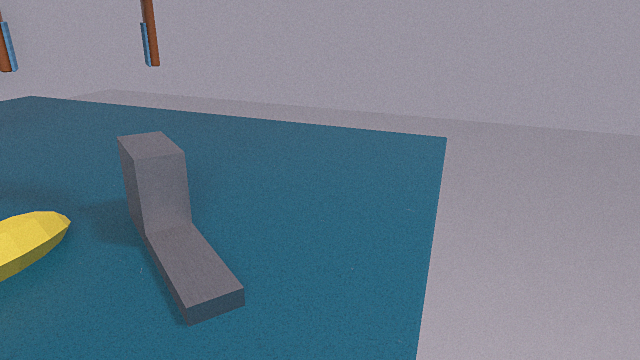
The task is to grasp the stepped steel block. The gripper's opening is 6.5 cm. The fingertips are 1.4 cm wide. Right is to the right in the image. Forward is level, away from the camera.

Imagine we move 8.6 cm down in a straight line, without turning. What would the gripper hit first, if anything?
The stepped steel block
